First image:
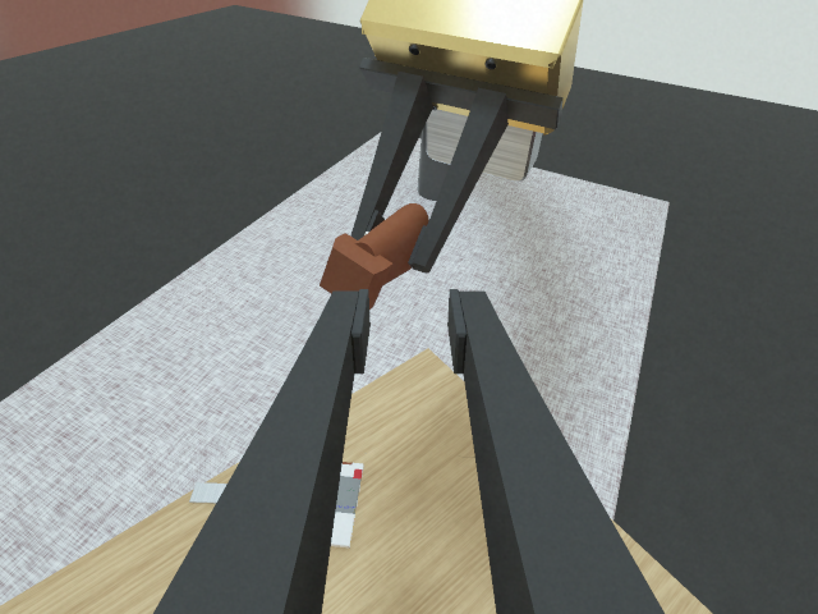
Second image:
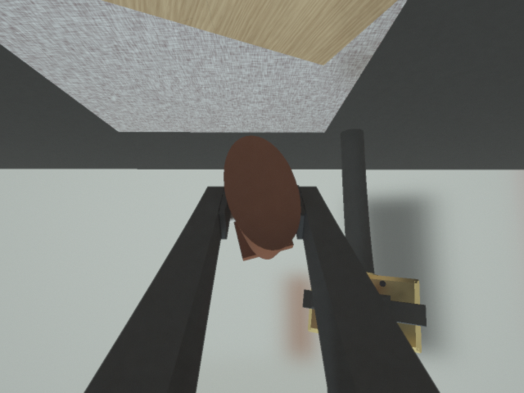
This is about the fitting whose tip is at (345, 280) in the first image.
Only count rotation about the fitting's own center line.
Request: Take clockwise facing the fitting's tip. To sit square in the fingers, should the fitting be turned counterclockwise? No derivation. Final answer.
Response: yes
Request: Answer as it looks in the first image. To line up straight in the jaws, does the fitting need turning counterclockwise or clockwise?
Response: counterclockwise
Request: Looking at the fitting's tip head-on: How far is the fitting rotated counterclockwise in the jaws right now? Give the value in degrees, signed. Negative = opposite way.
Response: -15
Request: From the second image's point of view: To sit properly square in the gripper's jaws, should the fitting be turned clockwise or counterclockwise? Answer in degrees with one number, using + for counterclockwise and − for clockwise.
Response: -15
